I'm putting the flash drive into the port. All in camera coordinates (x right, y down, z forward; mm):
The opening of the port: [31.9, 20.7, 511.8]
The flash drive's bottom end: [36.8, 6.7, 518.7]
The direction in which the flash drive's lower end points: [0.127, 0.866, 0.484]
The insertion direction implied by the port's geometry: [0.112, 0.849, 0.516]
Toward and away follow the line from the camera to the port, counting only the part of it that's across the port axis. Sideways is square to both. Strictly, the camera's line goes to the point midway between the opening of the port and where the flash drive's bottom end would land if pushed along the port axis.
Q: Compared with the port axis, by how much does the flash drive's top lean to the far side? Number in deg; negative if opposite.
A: 2

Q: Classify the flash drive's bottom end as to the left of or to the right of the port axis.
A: Right

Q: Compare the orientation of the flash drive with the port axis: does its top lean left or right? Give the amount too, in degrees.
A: Left, 1°

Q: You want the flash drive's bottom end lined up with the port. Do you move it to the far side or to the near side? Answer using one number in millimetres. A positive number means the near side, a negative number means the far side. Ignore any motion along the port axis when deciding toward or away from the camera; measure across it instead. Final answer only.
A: 13
